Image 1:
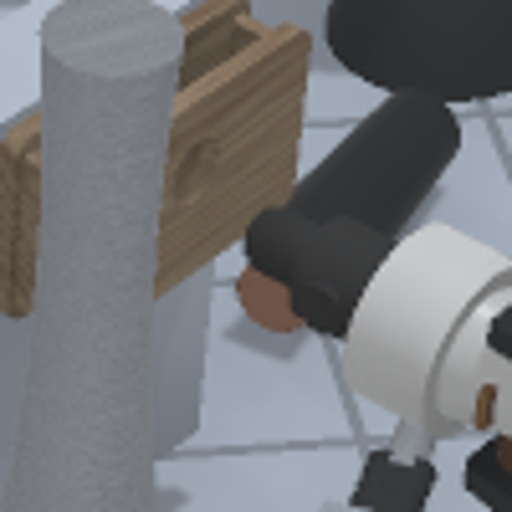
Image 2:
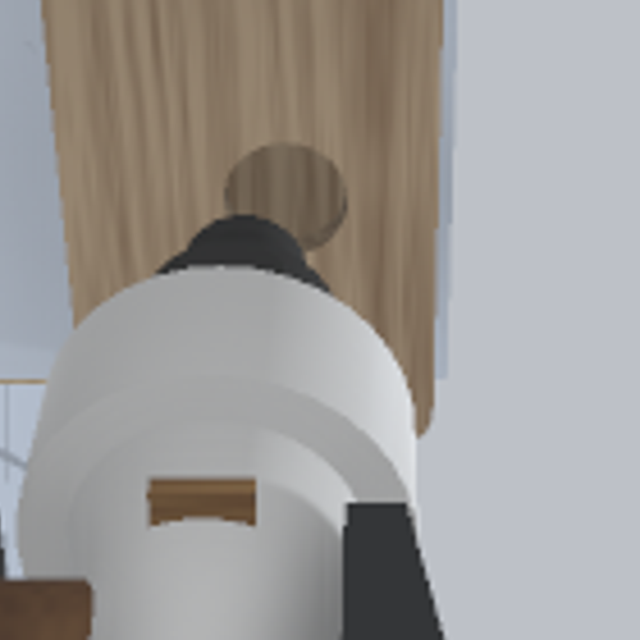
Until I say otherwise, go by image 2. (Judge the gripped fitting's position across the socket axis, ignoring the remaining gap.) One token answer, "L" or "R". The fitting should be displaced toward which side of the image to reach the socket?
R

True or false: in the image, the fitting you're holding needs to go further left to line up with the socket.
False

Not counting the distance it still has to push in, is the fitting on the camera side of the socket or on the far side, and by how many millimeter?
On the camera side, 1 mm.
